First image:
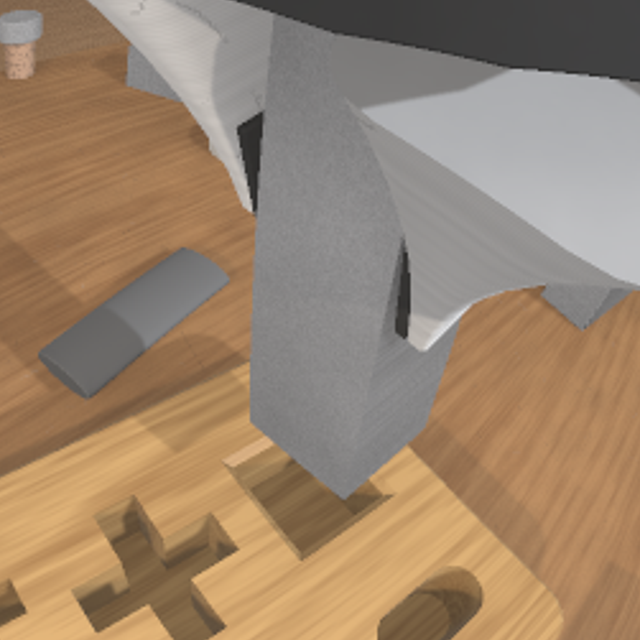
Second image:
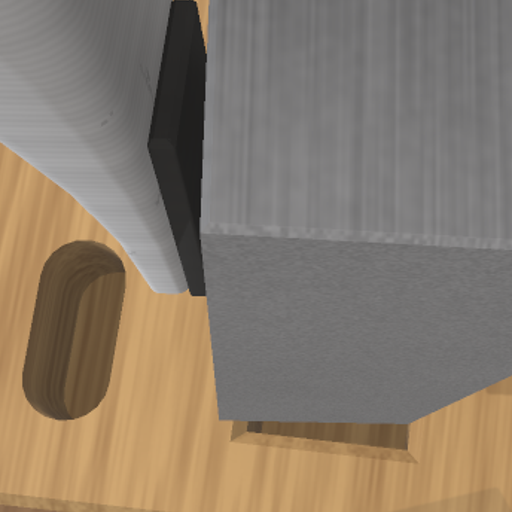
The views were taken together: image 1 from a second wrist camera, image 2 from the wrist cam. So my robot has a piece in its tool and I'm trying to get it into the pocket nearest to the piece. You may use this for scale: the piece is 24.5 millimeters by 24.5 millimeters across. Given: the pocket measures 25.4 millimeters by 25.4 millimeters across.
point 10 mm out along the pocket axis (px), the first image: (318, 456)
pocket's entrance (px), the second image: (336, 359)
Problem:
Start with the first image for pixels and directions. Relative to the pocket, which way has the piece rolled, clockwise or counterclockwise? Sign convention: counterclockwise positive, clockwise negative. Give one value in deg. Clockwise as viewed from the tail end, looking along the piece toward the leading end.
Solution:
6
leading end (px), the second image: (316, 329)
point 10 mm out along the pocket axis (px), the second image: (334, 348)
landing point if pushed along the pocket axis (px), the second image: (325, 359)
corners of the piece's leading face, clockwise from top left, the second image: (225, 235), (408, 244), (407, 424), (219, 420)
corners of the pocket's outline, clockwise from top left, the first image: (233, 463), (317, 416), (385, 491), (302, 549)
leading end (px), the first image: (338, 427)
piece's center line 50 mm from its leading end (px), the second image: (372, 217)
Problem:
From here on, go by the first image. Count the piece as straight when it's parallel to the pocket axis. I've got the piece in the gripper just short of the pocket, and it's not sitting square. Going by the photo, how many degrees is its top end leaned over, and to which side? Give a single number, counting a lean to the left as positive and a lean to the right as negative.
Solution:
7°
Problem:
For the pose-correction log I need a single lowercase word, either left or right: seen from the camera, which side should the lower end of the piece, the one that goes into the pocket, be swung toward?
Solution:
left
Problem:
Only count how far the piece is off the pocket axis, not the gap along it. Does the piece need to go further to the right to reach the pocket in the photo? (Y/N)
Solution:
N
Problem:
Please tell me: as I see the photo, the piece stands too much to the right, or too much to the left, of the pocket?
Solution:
Too much to the right
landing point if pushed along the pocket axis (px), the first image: (315, 484)
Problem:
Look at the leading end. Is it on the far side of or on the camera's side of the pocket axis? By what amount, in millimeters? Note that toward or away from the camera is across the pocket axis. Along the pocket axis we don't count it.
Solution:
camera's side, 0.9 mm
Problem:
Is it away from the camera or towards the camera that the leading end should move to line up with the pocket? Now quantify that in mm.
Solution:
away, 0.9 mm
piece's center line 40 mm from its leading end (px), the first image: (370, 254)
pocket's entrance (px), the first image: (310, 478)
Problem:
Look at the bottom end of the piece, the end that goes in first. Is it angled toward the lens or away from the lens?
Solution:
toward
